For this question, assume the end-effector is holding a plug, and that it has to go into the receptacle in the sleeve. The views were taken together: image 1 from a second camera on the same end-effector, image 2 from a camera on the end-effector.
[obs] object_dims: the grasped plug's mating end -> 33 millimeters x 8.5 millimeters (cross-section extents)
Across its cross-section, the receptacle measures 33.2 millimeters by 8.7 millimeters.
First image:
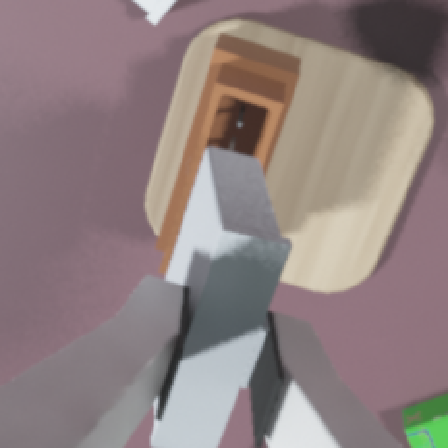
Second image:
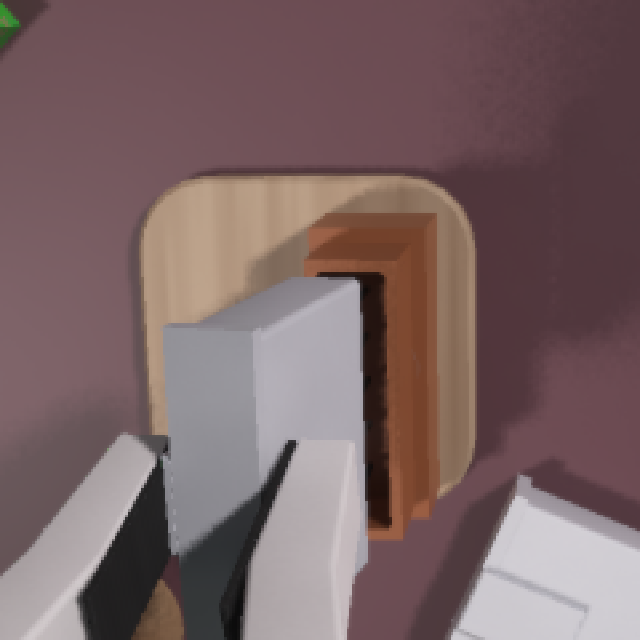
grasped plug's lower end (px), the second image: x=328, y=423
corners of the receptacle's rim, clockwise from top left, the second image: x=314, y=271, x=385, y=272, x=391, y=530, x=324, y=528
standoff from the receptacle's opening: 17.2 mm
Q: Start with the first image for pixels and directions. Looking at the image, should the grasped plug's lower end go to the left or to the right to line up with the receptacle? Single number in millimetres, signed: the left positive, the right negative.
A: -0.4
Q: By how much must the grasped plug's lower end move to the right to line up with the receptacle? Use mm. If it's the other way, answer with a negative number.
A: +0.4
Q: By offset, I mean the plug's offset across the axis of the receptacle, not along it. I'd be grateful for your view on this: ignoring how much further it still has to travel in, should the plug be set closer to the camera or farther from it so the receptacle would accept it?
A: closer
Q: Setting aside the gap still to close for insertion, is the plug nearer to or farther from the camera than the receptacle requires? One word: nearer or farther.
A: farther
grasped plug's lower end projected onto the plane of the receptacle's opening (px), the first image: x=212, y=206
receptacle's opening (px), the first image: x=218, y=192
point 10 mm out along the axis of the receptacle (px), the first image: x=213, y=214
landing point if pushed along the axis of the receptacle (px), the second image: x=354, y=382
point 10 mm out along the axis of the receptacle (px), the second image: x=339, y=427
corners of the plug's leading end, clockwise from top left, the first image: x=206, y=144, x=261, y=158, x=199, y=338, x=149, y=328
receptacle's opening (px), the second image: x=353, y=404
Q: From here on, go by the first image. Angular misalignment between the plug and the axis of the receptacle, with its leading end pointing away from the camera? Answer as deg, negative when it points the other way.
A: -1.3
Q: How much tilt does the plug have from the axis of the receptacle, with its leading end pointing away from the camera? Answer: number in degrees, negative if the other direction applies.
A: -1.3
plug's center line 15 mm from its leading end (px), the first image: x=209, y=295
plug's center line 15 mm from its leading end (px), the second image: x=277, y=464
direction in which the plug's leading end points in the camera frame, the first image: [-0.08, -0.52, 0.85]
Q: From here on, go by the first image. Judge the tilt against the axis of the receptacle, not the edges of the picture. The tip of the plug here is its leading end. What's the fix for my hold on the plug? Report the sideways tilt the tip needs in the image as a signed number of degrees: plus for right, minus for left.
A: 9.6°
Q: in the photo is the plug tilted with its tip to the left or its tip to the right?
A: left
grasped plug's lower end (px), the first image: x=203, y=247
